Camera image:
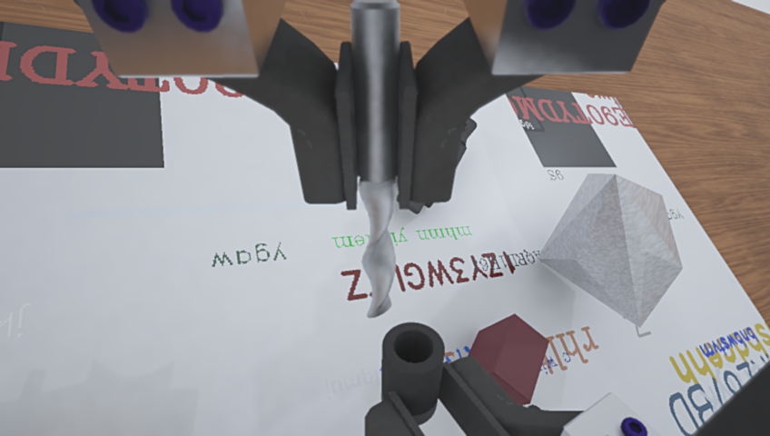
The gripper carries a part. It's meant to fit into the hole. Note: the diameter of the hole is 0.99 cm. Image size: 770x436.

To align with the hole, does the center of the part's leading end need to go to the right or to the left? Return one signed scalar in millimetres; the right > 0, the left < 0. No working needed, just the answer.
8.8
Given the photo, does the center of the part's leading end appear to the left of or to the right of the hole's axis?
Left
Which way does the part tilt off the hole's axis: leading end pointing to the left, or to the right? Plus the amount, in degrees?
1° right
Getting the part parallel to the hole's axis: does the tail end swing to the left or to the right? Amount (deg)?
1° right
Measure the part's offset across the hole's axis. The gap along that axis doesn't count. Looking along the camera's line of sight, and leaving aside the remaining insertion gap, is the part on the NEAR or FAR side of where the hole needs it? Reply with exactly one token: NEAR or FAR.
FAR
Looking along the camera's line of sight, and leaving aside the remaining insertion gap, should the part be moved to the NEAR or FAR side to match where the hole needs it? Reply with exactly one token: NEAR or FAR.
NEAR
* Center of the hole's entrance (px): (413, 345)
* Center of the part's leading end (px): (379, 309)
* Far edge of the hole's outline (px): (413, 329)
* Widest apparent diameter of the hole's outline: 40 px
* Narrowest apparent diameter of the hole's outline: 32 px
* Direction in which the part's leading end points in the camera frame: [0.00, 0.82, 0.57]
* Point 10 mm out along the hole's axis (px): (415, 318)
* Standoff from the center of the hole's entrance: 9.1 mm
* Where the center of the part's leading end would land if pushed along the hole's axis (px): (379, 334)
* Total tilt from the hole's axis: 1°
